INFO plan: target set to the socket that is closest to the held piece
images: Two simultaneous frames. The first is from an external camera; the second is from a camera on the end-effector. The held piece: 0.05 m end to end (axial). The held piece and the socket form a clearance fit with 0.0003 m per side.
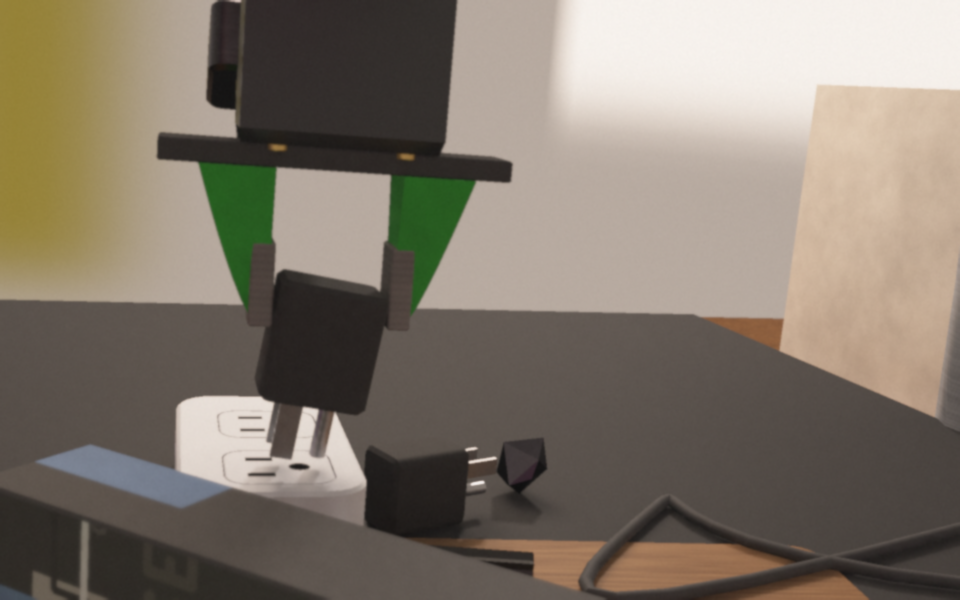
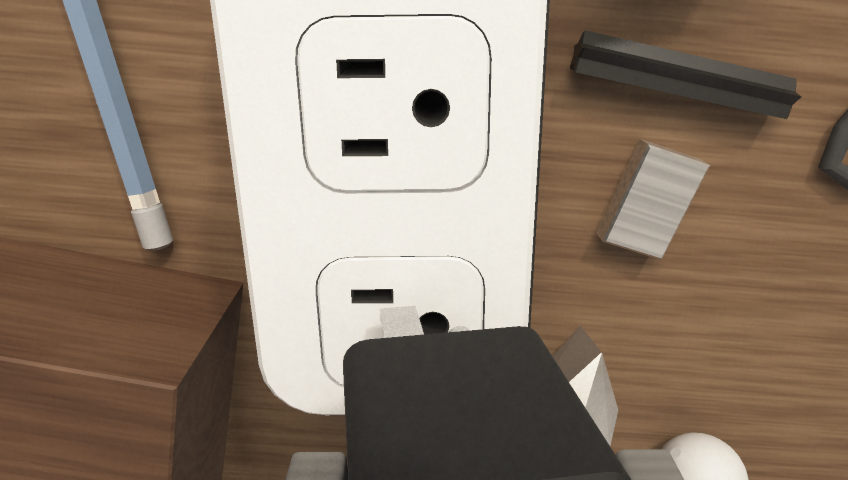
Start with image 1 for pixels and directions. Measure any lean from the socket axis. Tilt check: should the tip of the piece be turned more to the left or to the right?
right
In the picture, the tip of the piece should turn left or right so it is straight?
right
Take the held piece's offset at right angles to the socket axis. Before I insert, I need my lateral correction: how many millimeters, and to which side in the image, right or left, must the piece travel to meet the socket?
5 mm, left
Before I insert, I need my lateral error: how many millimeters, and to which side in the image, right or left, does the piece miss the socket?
5 mm, right
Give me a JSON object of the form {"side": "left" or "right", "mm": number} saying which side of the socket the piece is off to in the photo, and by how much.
{"side": "right", "mm": 5}
